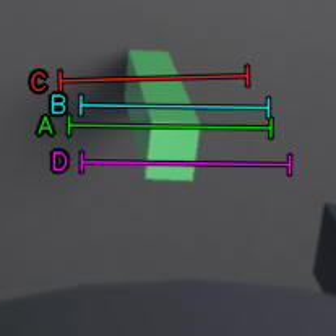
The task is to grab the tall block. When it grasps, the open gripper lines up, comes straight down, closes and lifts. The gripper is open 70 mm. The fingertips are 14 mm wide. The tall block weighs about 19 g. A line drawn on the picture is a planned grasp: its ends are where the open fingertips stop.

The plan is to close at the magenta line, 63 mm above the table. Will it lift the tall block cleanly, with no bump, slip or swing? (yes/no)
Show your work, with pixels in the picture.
Open fingertips: (81, 162) and (289, 164)
Way in: clear.
Between the pads: nothing. They close 3 mm short of it.
Answer: no
